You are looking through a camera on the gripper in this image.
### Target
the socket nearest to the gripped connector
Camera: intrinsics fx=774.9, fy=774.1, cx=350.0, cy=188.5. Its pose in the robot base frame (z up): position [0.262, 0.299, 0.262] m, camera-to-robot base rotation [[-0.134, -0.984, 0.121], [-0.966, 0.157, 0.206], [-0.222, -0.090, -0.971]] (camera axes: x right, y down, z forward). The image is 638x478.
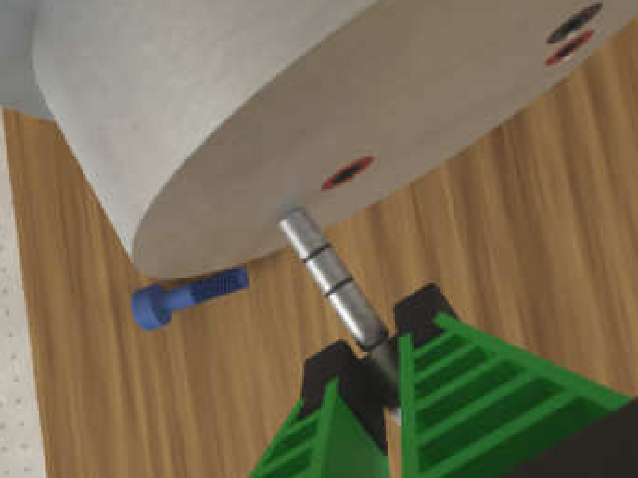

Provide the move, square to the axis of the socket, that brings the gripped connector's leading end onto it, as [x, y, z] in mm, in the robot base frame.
[5.5, -12.4, 0.5]
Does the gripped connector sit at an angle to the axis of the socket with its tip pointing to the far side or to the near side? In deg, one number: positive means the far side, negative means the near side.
-0.9
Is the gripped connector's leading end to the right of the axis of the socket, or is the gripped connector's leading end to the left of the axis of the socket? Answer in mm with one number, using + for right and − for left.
-13
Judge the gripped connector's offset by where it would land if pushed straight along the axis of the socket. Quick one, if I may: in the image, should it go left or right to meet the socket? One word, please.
right
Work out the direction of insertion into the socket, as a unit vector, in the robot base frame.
[0.91, 0.41, 0.00]
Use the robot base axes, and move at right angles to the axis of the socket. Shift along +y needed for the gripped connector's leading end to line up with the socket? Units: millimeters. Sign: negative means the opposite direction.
-12
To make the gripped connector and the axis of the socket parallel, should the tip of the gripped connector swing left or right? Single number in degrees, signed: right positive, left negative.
3.1
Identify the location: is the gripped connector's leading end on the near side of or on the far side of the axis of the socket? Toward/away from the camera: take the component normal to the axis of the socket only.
Far side
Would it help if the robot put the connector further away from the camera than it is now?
No
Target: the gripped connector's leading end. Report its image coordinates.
(289, 213)
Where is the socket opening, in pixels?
(347, 173)
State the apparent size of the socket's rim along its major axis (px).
36
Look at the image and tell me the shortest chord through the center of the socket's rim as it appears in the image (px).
8
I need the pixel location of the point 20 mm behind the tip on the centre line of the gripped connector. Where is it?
(348, 300)
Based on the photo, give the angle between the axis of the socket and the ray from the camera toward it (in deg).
77.7
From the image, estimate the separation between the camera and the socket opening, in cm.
14.6 cm
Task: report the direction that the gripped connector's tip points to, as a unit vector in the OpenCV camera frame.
[-0.56, -0.81, 0.18]
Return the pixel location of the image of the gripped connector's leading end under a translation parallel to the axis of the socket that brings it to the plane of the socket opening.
(289, 212)
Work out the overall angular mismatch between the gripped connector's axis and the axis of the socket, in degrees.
3.2
